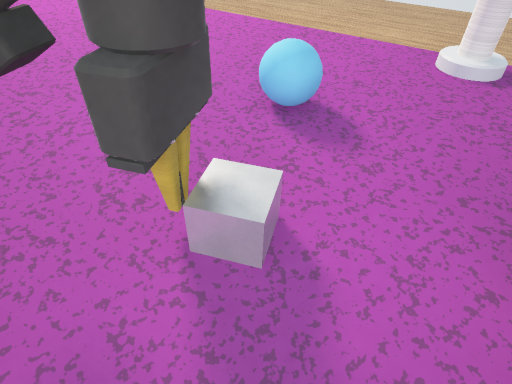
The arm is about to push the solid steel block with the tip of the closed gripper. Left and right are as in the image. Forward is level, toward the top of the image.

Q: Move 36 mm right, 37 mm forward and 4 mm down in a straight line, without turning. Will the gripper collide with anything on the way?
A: Yes.
